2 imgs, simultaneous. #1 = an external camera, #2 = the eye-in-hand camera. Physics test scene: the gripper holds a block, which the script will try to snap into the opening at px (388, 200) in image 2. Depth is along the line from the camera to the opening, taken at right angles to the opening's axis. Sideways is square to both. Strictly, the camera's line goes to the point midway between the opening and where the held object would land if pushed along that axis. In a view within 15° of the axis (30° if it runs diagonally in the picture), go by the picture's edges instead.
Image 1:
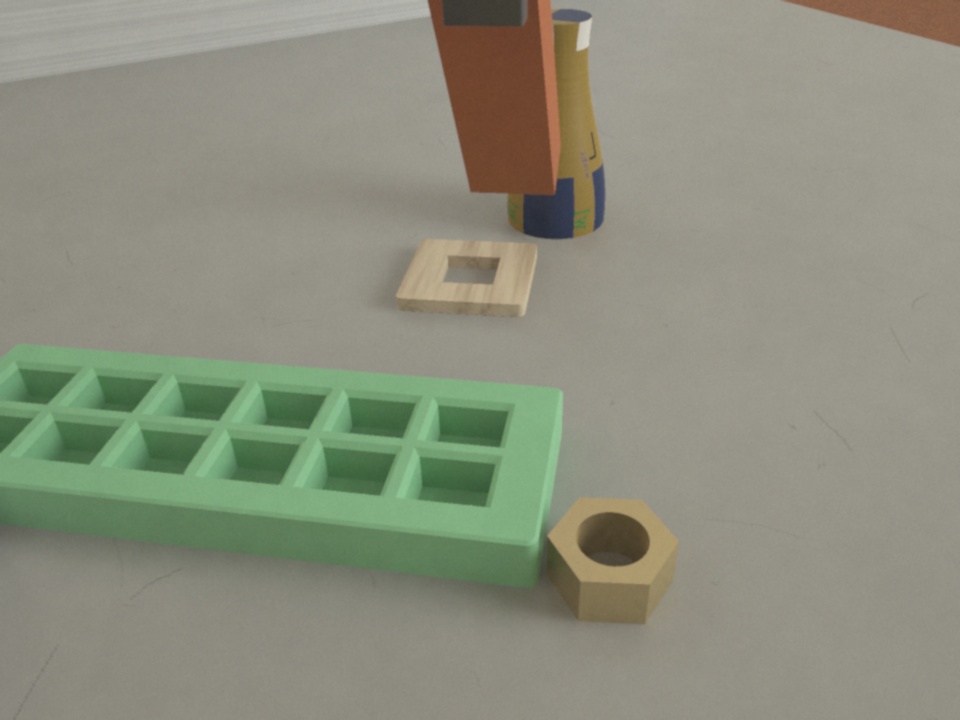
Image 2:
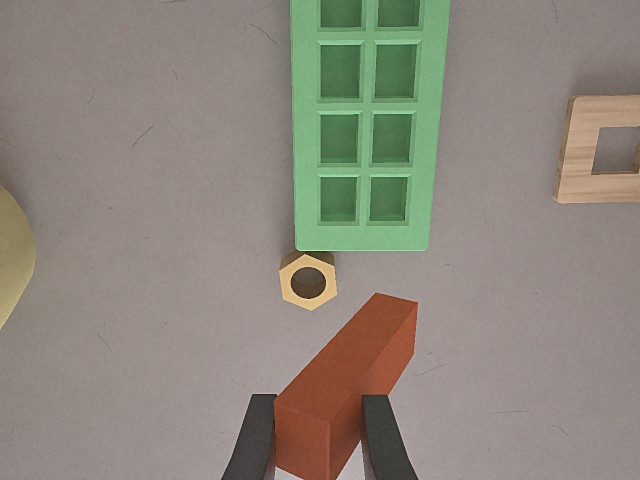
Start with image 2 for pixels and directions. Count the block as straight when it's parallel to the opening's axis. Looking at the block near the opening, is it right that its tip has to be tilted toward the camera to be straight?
Yes

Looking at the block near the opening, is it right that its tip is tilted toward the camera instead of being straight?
No

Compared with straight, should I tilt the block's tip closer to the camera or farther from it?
Closer to the camera.

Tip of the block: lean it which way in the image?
Left

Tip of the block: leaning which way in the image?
Right

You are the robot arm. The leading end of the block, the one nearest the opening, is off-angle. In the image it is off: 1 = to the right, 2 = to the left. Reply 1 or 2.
1

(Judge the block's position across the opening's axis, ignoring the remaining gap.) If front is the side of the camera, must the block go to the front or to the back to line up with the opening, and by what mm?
To the front, 13.9 mm.

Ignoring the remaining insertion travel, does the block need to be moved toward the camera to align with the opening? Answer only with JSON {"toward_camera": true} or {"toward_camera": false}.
{"toward_camera": true}

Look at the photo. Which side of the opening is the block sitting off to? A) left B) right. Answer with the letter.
A

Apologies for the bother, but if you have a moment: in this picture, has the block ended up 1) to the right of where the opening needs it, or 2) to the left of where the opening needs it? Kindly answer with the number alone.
2

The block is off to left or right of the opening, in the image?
Left
